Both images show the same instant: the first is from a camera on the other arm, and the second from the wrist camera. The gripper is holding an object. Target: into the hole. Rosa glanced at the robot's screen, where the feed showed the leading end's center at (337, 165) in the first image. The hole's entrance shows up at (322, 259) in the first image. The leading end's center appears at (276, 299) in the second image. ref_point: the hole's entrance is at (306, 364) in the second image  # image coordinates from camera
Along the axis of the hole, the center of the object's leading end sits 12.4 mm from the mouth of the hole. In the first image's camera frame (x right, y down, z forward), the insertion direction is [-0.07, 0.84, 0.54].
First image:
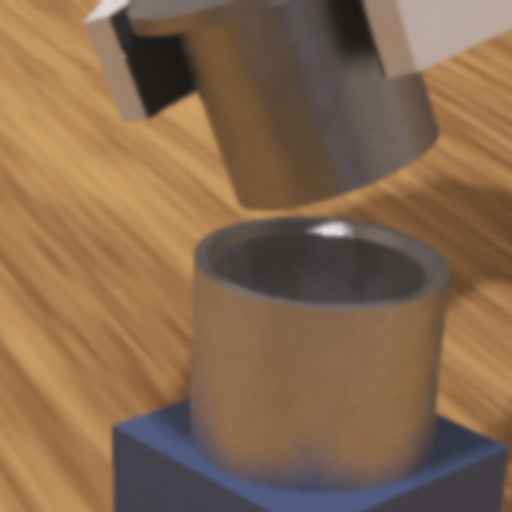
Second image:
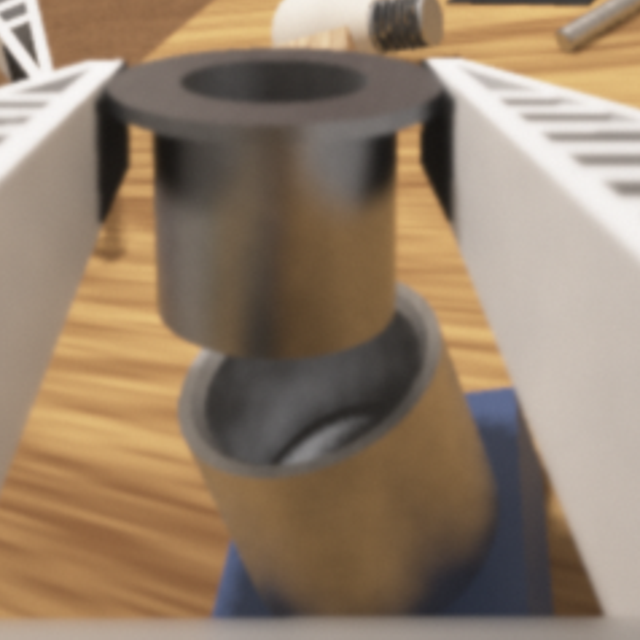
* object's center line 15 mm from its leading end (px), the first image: (301, 55)
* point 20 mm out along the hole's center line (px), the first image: (330, 112)
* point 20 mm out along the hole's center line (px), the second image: (253, 235)
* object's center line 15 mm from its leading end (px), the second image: (275, 179)
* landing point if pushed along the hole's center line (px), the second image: (309, 378)
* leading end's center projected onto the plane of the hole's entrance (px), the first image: (331, 254)
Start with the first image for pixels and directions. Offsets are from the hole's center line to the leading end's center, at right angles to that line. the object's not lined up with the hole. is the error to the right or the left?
to the right
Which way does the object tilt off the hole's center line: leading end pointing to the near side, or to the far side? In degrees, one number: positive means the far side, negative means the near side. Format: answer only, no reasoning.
-1
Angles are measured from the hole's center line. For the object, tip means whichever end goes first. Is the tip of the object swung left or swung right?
It's swung right.
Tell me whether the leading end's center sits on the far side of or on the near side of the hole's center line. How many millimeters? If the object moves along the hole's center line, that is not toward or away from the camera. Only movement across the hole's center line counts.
2.5 mm to the far side
